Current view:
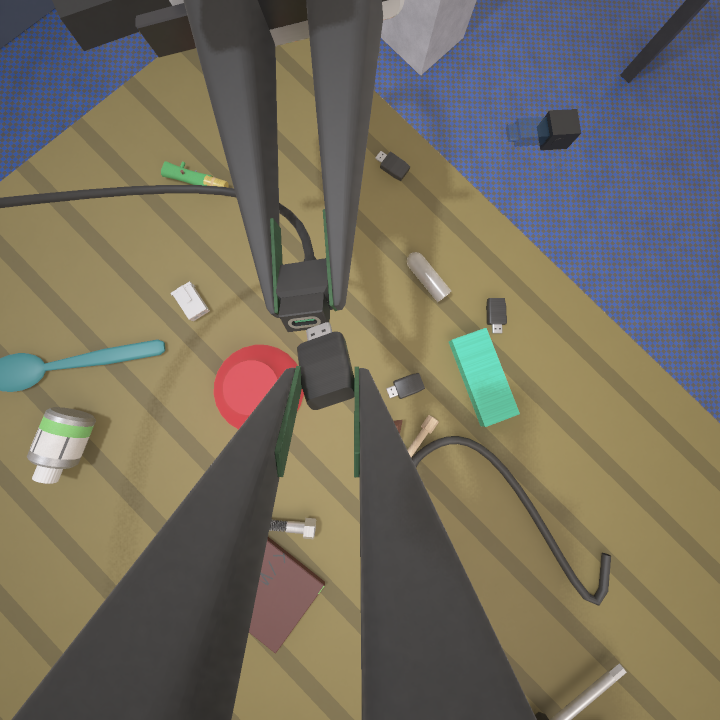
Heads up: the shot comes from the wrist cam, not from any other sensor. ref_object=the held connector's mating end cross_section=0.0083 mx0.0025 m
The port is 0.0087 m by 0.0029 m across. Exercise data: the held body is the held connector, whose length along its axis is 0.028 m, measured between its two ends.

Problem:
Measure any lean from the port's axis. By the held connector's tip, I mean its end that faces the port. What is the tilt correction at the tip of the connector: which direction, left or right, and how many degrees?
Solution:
Right, 10°
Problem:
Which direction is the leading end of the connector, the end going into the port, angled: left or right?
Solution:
left
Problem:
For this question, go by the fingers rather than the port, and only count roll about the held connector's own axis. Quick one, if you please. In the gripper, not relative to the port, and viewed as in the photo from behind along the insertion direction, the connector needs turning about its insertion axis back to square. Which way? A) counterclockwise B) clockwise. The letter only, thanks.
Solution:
B
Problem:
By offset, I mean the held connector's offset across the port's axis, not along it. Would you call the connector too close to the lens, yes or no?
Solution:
Yes
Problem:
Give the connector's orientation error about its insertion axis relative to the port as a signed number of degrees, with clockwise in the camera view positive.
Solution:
-6°
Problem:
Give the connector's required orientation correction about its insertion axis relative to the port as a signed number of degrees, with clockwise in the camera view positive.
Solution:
6°
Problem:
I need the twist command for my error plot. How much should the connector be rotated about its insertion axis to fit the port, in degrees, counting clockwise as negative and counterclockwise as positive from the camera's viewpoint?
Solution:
-6°
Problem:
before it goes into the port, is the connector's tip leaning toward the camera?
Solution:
no
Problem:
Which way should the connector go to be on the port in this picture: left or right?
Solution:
left
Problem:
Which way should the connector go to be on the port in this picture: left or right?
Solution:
left
